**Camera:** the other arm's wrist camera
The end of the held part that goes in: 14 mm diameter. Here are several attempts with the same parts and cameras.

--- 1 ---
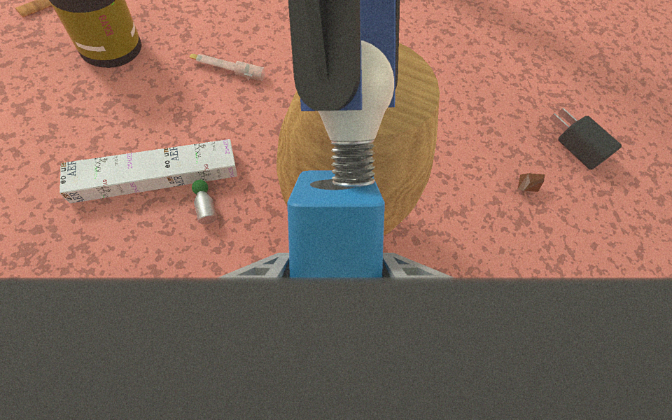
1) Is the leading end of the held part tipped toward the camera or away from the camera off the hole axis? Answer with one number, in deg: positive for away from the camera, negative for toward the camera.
-1.1

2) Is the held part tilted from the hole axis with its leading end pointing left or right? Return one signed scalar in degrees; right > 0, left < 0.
1.9

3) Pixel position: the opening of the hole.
(334, 184)

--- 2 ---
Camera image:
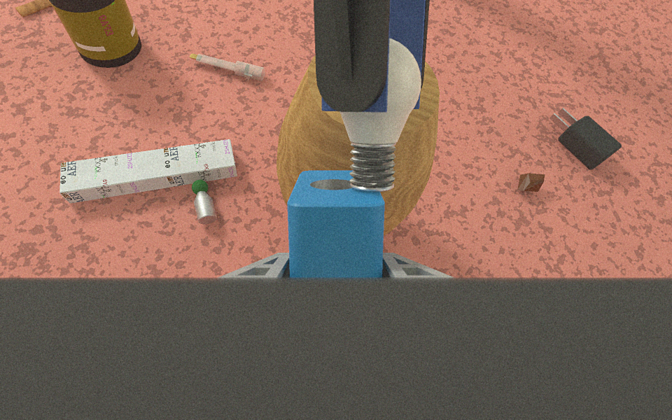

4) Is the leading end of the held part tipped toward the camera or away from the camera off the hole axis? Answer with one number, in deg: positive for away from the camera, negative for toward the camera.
0.2

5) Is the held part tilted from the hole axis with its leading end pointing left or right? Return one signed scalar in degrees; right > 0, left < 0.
-0.5

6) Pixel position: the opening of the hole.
(334, 184)

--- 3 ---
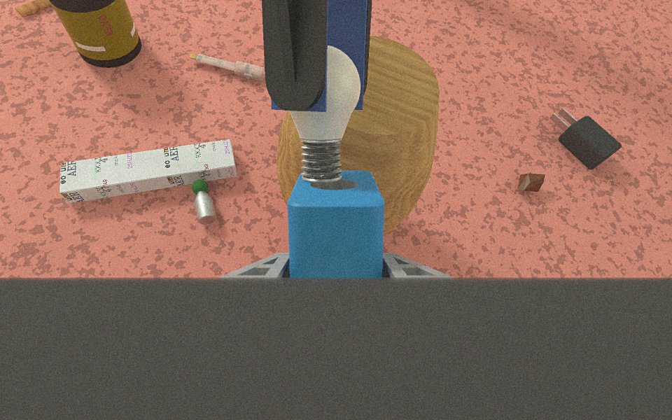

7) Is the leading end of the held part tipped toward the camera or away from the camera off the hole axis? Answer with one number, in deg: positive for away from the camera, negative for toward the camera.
0.0

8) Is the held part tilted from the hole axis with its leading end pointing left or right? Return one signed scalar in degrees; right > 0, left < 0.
0.0

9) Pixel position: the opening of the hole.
(334, 184)

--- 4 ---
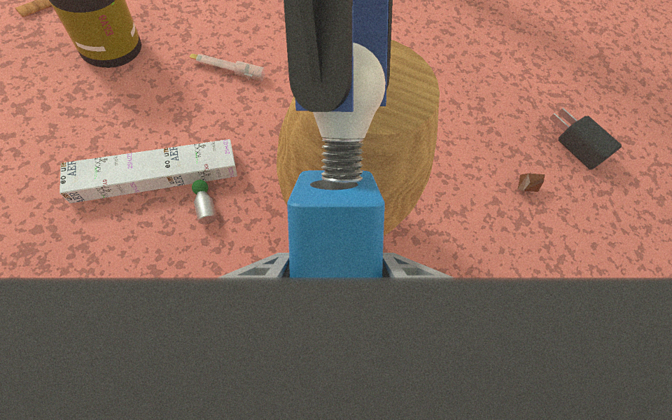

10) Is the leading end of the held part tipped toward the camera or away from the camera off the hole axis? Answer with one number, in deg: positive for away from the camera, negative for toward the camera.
-2.3

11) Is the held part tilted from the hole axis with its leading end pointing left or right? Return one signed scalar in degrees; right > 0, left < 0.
-1.4

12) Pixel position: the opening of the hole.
(334, 184)

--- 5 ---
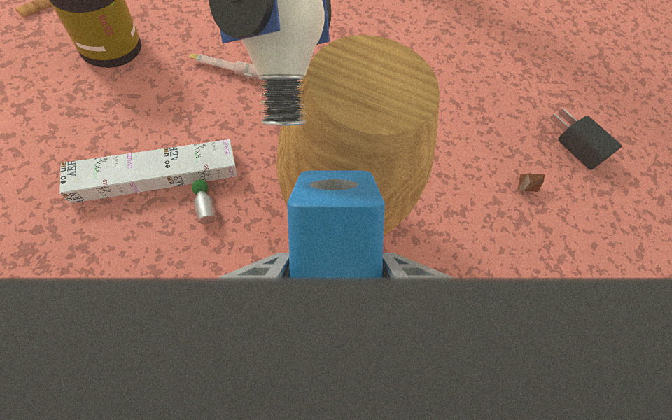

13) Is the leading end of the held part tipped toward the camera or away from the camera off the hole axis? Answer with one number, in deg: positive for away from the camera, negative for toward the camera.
0.3

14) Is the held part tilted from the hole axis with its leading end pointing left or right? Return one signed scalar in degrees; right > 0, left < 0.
0.2

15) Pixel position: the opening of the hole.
(334, 184)

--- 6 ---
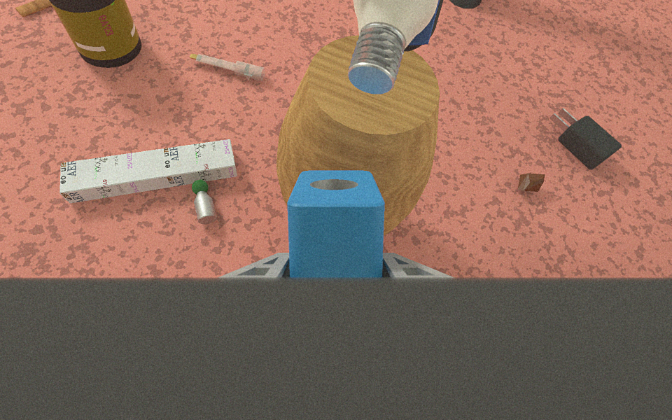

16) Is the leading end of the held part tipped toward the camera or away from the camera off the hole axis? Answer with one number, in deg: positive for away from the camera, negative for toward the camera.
-32.0

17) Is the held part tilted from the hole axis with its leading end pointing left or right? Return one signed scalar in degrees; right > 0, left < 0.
-14.9

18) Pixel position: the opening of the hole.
(334, 184)

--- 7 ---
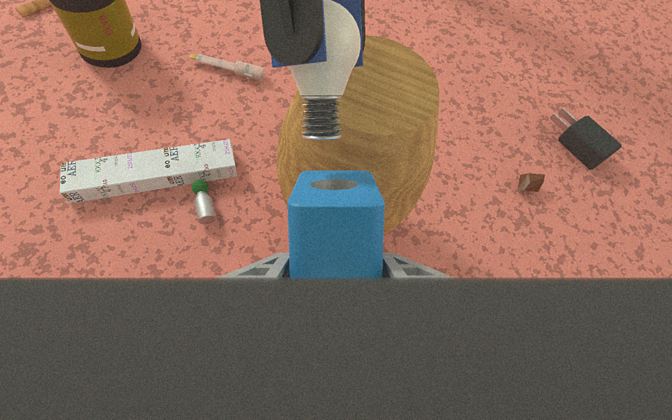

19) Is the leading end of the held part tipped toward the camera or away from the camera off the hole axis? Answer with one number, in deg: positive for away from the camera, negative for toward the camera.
0.0

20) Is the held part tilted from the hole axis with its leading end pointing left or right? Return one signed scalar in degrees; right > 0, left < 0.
0.0

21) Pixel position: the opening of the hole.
(334, 184)

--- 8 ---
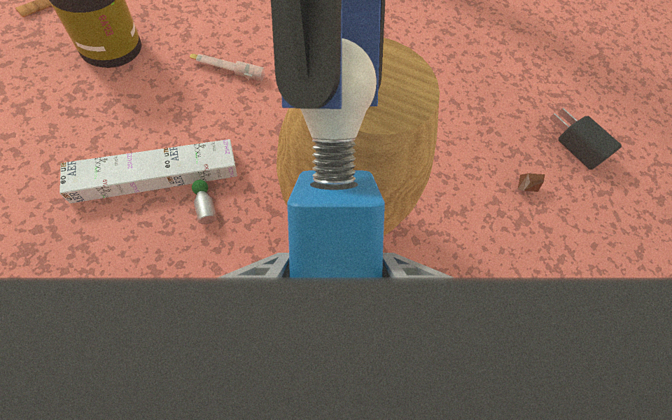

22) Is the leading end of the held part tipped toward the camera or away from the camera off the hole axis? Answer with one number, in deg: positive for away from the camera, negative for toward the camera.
0.0

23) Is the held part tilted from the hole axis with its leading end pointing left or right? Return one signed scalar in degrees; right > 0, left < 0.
0.0

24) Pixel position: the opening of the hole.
(334, 184)
